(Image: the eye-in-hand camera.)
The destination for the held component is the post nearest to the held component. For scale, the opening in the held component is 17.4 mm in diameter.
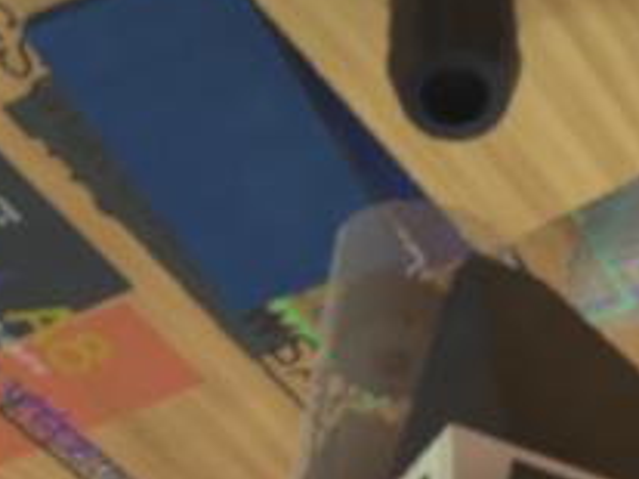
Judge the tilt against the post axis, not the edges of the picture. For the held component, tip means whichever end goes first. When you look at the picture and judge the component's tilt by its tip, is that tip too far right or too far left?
The tip is too far right.
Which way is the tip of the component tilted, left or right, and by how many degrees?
Right, 7 degrees
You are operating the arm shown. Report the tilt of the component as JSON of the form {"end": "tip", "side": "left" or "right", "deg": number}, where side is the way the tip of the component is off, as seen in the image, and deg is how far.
{"end": "tip", "side": "right", "deg": 7}
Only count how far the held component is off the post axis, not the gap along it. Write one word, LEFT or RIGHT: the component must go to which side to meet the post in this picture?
RIGHT
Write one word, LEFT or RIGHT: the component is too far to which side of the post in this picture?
LEFT
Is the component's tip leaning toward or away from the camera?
It's leaning toward the camera.
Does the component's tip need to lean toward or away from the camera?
It needs to lean away from the camera.
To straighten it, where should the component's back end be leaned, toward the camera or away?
It should be leaned toward the camera.
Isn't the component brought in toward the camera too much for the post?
No
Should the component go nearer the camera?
Yes
